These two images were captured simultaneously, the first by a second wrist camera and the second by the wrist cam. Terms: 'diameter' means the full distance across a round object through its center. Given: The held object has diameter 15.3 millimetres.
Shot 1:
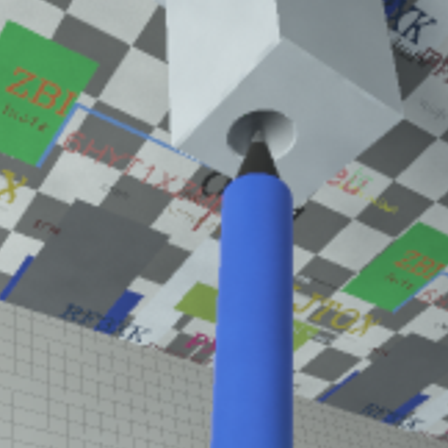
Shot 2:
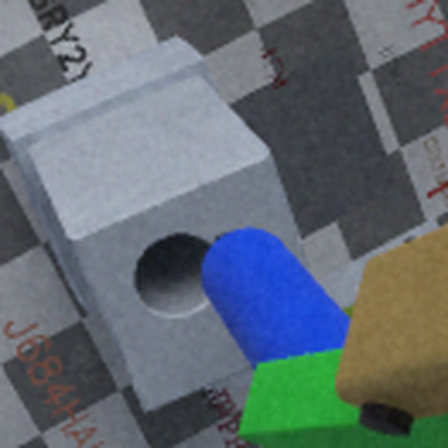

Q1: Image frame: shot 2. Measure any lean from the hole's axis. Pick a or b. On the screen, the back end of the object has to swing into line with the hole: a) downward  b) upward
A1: a

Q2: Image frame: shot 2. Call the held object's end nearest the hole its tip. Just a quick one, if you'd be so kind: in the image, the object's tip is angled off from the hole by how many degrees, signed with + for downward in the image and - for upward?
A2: +6°

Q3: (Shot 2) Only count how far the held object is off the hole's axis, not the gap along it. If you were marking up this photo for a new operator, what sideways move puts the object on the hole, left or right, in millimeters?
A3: Left, 4.8 mm

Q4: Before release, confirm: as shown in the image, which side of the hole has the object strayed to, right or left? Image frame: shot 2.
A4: Right

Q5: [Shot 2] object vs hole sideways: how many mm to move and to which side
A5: 4.8 mm, left

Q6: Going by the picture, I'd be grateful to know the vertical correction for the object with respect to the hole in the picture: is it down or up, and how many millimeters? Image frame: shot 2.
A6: Down, 11.9 mm

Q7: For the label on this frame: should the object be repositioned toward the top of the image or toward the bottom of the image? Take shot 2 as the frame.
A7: Bottom

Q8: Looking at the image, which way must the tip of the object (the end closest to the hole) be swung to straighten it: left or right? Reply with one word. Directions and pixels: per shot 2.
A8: left

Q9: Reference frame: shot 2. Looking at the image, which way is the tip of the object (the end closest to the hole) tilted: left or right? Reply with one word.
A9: right

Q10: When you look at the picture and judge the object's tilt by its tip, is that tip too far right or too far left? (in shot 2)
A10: The tip is too far right.
